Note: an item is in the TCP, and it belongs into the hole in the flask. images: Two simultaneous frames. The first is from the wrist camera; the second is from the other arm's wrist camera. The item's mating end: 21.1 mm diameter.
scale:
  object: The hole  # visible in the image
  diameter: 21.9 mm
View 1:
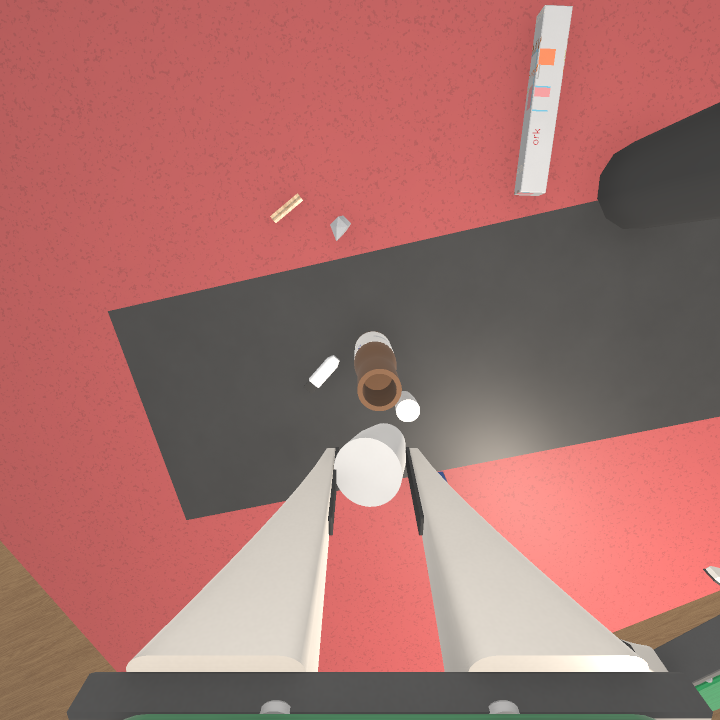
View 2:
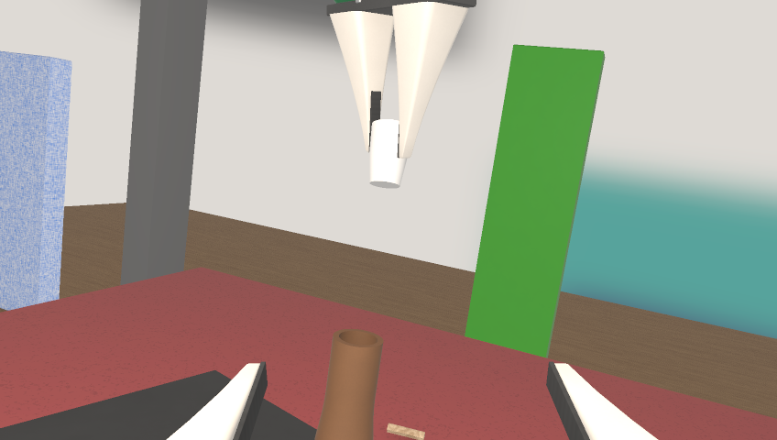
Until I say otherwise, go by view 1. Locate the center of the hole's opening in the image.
(379, 390)
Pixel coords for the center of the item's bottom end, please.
(384, 443)
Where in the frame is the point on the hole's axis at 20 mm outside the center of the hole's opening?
(381, 401)
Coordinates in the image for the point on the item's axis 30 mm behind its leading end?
(369, 468)
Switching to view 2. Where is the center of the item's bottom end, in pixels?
(384, 184)
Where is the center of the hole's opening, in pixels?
(358, 337)
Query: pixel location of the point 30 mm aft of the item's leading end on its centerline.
(391, 132)
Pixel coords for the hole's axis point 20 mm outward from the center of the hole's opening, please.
(363, 303)
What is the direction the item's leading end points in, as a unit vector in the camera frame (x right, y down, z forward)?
[-0.12, 0.98, -0.14]
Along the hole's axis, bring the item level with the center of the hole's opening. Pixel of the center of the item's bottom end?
(363, 335)
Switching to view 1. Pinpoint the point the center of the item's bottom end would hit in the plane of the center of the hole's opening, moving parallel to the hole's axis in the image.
(375, 381)
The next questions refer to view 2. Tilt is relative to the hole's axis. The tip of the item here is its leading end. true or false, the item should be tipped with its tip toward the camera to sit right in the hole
false
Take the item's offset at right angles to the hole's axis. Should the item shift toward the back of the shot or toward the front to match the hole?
Toward the front
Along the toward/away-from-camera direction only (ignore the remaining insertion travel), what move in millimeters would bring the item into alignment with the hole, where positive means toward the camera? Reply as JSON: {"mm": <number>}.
{"mm": 5}
